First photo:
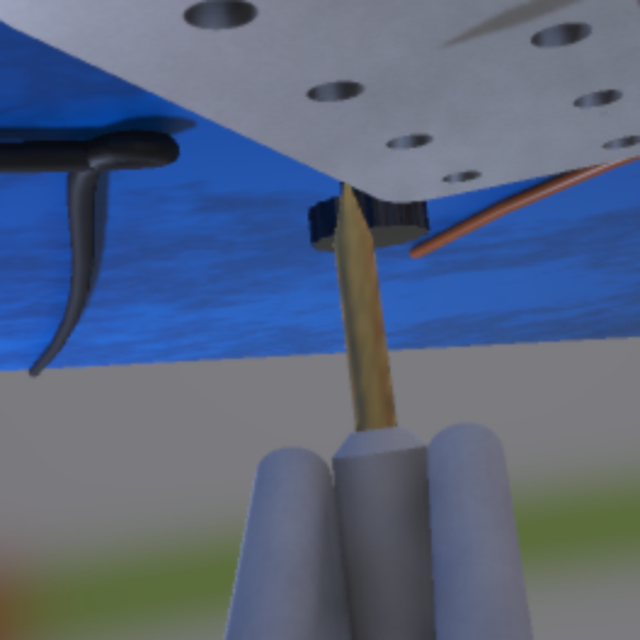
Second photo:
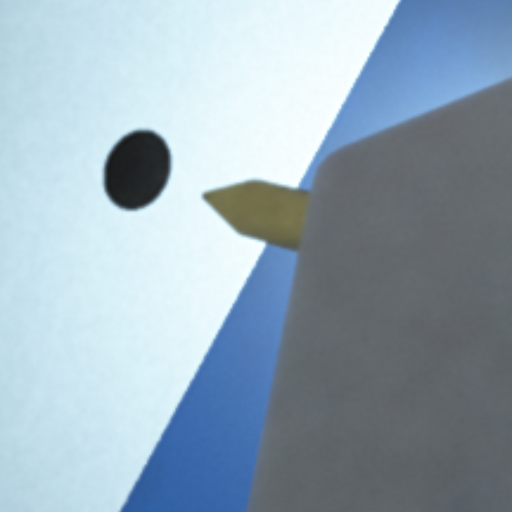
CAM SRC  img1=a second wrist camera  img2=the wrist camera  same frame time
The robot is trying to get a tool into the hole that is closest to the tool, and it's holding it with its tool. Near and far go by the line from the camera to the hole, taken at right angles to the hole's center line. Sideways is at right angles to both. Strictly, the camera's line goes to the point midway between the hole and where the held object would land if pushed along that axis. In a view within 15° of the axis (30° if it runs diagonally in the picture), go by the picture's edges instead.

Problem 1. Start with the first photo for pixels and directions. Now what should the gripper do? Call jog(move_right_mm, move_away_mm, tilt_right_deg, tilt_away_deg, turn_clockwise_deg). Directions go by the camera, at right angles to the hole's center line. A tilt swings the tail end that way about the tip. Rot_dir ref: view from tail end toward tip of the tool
jog(0.1, 0.6, 0, 0, 0)
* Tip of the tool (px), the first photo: [346, 184]
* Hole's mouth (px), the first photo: [335, 91]
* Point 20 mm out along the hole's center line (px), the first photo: [359, 286]
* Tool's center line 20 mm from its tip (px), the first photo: [371, 391]
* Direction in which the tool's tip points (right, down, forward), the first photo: [-0.13, -0.95, 0.27]
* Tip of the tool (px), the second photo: [204, 195]
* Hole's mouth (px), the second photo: [137, 169]
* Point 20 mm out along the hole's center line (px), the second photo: [294, 210]
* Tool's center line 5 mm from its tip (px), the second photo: [244, 205]
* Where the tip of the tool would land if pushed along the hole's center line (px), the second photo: [132, 175]
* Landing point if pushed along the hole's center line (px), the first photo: [334, 89]
